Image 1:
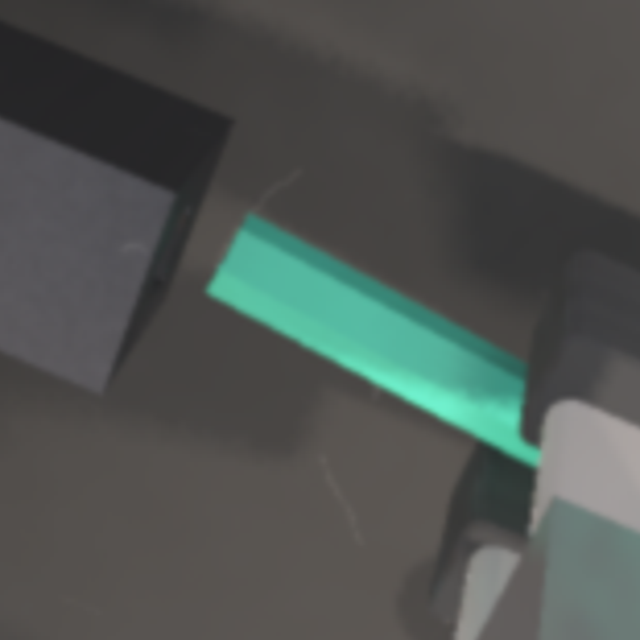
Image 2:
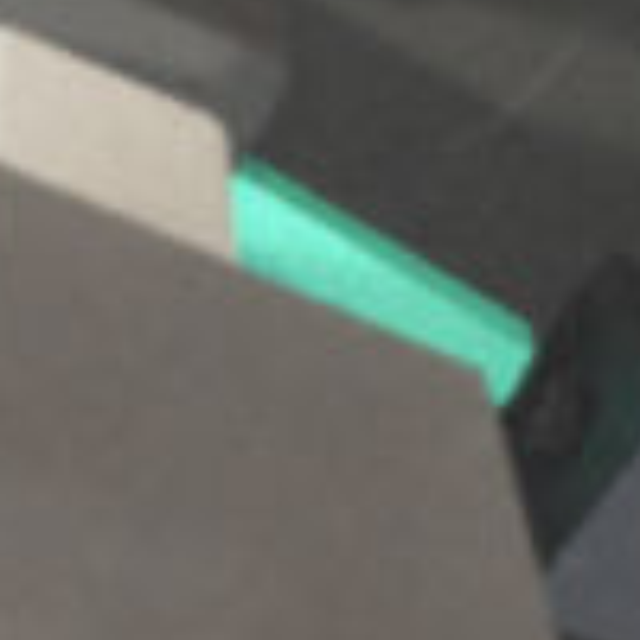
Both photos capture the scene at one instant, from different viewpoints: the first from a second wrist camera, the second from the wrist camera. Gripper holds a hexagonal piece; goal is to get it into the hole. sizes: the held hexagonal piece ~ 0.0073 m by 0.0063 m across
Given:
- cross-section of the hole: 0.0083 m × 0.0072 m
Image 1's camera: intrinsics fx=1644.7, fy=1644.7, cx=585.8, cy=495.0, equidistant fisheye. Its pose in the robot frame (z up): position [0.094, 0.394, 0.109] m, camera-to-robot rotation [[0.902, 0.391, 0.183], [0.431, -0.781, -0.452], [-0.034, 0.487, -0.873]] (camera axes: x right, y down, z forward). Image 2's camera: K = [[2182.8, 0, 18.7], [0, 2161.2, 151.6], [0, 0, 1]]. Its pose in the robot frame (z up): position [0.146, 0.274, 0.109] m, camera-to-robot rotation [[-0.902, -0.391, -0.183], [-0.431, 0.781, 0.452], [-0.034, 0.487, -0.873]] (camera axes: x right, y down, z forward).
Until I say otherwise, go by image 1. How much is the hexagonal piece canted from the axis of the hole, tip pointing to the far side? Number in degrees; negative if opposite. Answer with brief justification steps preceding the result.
If it were straight, the hexagonal piece would be seen about 86° from end-on
It's seen about 91° from end-on
Its tail end leans 91 - 86 = 5° to the far side, so its tip points to the near side
Final answer: -5
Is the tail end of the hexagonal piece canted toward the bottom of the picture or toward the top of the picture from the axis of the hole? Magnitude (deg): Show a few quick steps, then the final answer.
Tip at (227, 252)
20 mm back along its center line: (441, 366)
If it were straight, that would be at (452, 350)
The difference has a component of 19.3 px toward the bottom of the picture
At about 12.17 px/mm, that's 19.3 / 12.17 = 1.6 mm
Its tail end leans asin(1.6 / 20) = 5° that way, so its tip points toward the top of the picture
Final answer: 5° down
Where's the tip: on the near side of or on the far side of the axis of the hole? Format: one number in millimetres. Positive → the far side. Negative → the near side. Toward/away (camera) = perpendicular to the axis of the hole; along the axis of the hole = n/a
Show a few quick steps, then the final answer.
Image 1: tip at (227, 252), hole at (170, 251)
Image 2: tip at (500, 370), hole at (563, 424)
Let g be the gap along the axis, d the offset away from image 1's camera, and s the offset downward in image 1
s ≈ -1.8 mm
In image 1 it looks 4.3 mm out along the axis: 0.99 g + 0.11 d = 4.3
In image 2 it looks -1.7 mm across the axis (down is positive): -0.8 d - 0.6 s = -1.7
Solving: g = 4.0 mm, d = 3.5 mm
Final answer: 3.5
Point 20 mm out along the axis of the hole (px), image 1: (400, 352)
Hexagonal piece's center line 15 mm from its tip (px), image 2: (317, 261)
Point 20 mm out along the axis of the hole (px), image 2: (296, 310)
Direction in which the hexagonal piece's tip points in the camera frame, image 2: [0.84, 0.50, 0.18]
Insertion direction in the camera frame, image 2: [0.90, 0.39, 0.18]
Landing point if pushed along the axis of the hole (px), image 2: (551, 392)
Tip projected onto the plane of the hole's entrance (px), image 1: (183, 232)
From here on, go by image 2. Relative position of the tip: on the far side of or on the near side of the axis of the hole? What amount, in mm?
3.5 mm to the far side
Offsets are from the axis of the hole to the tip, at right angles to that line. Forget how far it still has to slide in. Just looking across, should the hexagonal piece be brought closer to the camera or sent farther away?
closer
